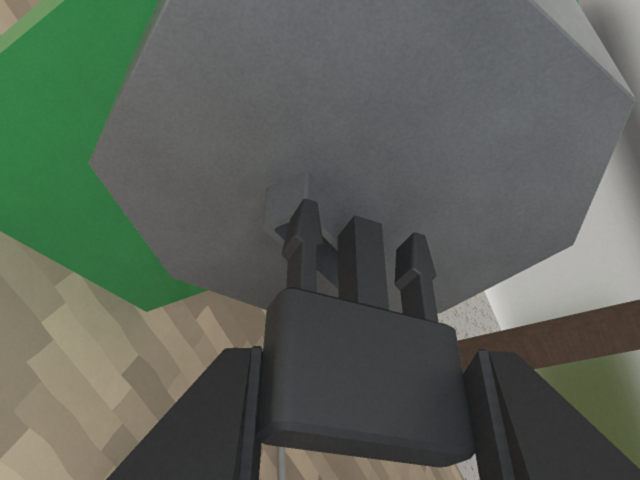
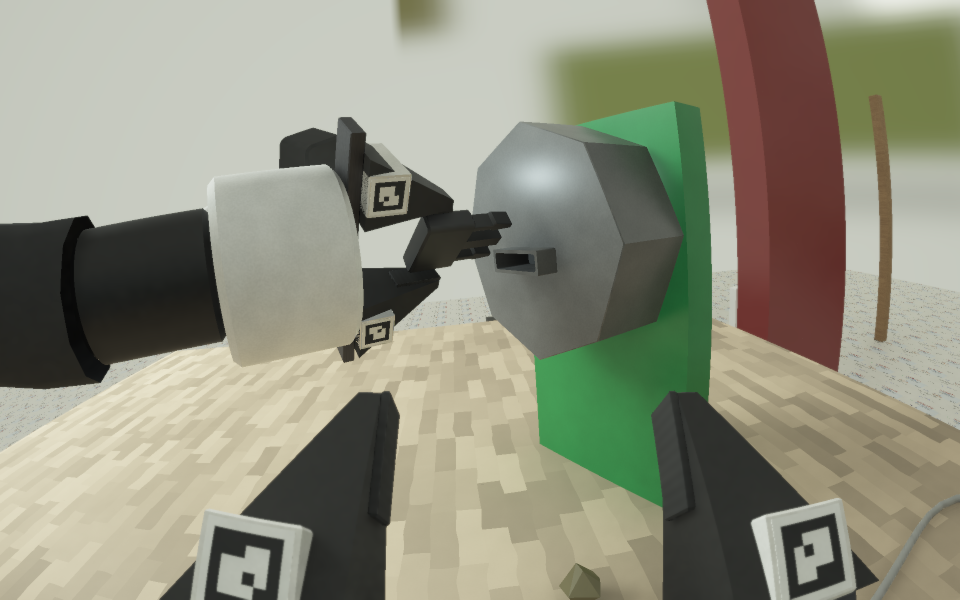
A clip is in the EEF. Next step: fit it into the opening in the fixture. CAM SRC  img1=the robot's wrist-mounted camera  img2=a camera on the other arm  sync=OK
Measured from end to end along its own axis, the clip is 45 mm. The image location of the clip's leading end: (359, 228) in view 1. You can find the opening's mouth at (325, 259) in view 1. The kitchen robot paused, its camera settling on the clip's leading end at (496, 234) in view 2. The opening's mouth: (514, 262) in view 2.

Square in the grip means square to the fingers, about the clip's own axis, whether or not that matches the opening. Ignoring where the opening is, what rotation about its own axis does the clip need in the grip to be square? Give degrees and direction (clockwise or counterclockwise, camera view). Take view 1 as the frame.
24° counterclockwise
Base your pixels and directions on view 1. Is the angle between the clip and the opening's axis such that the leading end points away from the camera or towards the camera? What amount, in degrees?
0°
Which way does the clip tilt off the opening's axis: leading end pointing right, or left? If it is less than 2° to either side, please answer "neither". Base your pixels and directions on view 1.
neither
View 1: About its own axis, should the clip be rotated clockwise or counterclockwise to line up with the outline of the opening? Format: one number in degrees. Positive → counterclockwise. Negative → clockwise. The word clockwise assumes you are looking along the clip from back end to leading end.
-34
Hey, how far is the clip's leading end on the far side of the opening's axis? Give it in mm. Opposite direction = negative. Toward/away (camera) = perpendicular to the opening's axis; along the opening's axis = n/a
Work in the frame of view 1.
-15.1
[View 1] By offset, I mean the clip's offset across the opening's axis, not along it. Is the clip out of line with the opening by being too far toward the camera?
Yes
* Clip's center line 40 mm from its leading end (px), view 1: (368, 417)
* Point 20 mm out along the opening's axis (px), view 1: (325, 334)
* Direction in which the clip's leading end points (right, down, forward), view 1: [0.01, -0.80, 0.60]
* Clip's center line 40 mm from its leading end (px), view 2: (424, 243)
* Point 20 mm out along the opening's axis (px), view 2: (479, 267)
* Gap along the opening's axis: 2.5 mm
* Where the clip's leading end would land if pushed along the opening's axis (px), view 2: (500, 234)
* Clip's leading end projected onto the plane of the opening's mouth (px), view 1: (358, 219)
